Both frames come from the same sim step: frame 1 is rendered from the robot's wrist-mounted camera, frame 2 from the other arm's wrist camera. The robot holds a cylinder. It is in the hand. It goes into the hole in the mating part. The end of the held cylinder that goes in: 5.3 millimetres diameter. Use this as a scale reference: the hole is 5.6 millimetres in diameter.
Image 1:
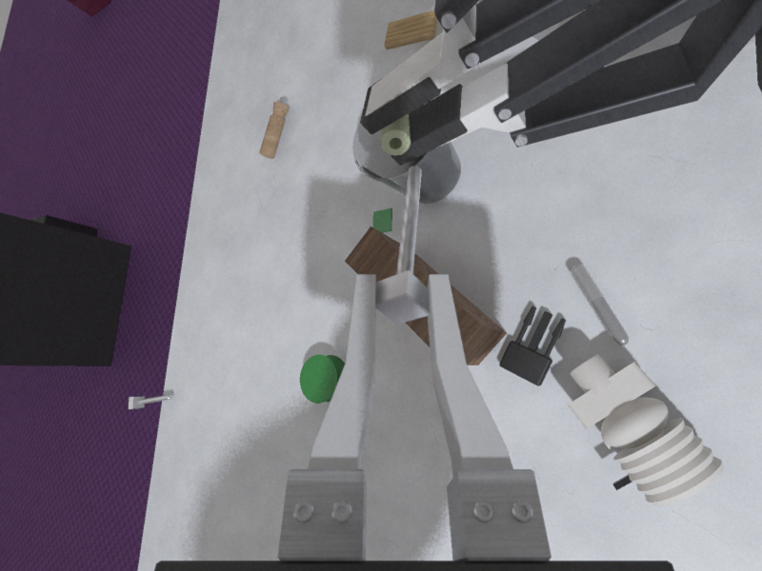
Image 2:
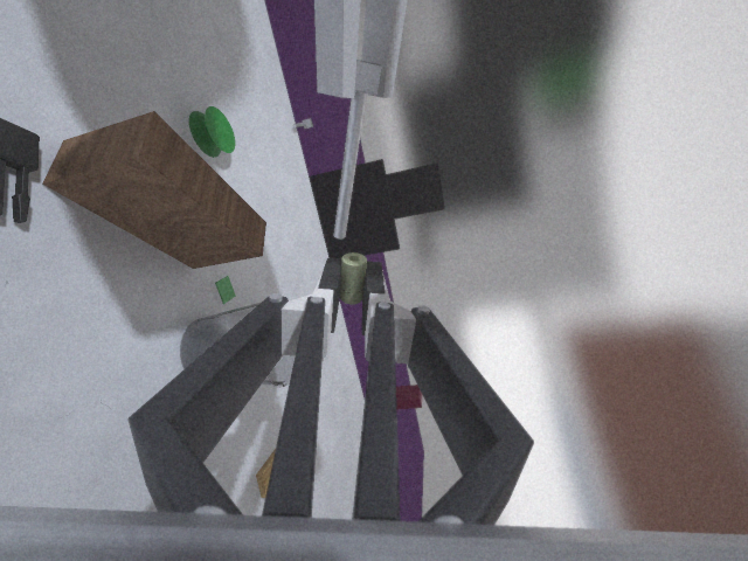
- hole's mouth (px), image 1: (395, 143)
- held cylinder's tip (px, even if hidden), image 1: (415, 169)
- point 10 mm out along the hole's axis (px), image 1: (396, 158)
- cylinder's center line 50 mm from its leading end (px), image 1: (405, 265)
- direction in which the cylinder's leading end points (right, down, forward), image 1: [0.11, -0.81, 0.58]
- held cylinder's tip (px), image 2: (339, 237)
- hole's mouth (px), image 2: (354, 258)
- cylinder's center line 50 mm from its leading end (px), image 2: (355, 117)
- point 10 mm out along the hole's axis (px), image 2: (356, 240)
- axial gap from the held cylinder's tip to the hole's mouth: 12 mm
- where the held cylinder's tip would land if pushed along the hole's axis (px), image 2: (338, 261)
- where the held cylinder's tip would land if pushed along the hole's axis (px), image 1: (413, 150)
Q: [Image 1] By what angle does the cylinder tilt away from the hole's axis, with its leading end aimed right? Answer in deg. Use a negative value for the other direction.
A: 6
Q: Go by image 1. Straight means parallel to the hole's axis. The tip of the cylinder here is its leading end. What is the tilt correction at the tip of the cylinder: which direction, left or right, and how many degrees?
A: Left, 6°
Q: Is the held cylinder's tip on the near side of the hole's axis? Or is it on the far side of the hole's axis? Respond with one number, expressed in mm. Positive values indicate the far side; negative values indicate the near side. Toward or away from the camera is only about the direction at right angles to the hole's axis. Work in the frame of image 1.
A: 4
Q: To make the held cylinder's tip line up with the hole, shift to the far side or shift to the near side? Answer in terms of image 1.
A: near side
